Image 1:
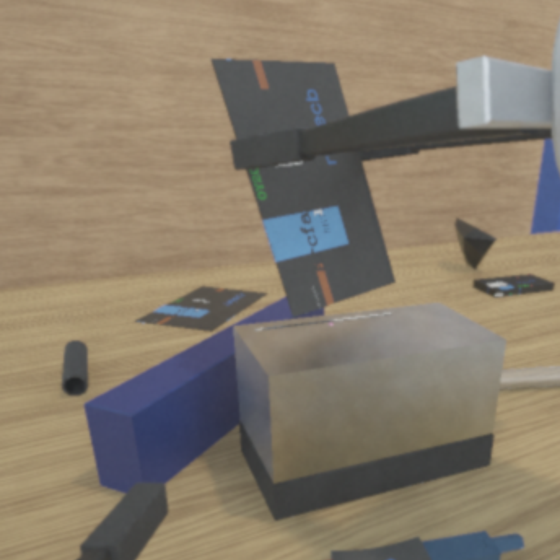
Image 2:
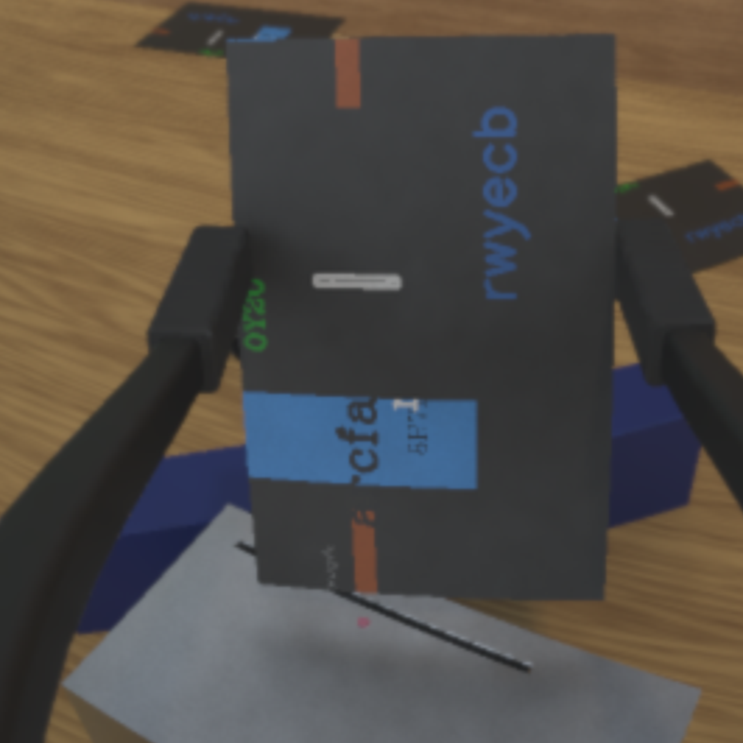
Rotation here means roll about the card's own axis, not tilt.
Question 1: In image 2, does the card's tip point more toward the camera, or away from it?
Away
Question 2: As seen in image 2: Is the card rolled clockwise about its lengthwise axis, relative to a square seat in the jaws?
Yes
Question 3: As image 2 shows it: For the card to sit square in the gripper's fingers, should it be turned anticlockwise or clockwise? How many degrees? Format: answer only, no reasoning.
Anticlockwise, 7°
